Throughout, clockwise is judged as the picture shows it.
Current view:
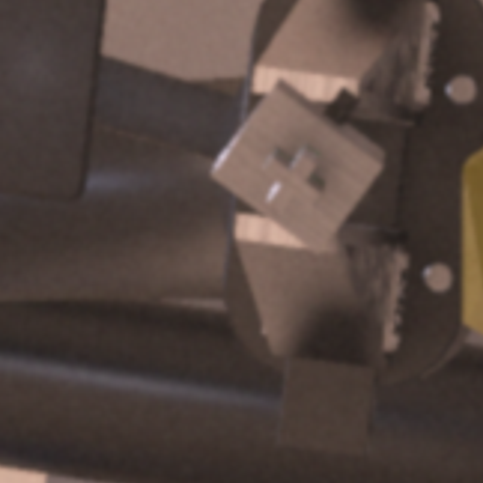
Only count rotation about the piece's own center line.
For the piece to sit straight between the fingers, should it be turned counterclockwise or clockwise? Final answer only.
Counterclockwise
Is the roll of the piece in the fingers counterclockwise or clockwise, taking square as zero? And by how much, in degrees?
29 degrees clockwise
